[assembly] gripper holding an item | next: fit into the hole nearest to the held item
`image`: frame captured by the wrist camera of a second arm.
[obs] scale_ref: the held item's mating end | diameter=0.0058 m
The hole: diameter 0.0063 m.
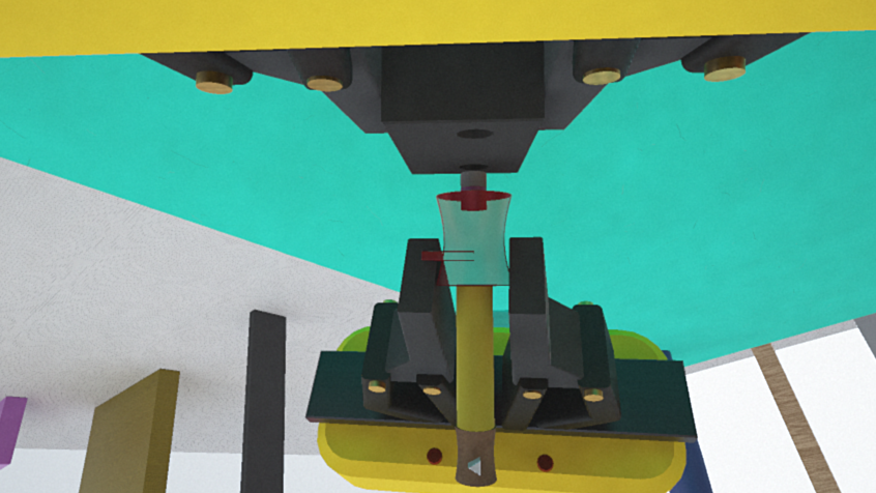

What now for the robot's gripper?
It's lined up and straight, so push it straight in.
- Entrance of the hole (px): (473, 167)
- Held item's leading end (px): (473, 173)
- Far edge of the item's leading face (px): (473, 175)
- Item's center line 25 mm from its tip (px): (474, 285)
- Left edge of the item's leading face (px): (460, 173)
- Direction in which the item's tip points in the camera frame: [0.00, -1.00, 0.06]
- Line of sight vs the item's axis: 79°
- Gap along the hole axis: 1.4 mm
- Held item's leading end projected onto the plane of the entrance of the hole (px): (473, 167)
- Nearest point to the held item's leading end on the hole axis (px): (473, 173)
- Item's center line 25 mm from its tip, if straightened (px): (474, 285)
